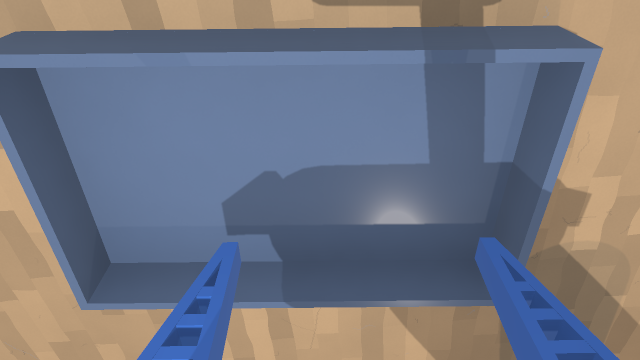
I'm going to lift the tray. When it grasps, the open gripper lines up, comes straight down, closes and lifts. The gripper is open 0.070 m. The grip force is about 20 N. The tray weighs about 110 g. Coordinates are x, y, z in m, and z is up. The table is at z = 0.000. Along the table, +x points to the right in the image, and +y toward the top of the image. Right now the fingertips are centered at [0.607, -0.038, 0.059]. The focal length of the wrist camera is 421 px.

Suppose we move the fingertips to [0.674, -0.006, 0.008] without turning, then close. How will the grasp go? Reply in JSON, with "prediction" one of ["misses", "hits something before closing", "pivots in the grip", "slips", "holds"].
{"prediction": "holds"}

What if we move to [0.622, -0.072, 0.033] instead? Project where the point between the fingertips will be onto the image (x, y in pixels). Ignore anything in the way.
[387, 270]

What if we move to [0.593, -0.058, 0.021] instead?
[313, 223]

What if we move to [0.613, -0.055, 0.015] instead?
[360, 207]

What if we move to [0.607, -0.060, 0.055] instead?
[352, 290]
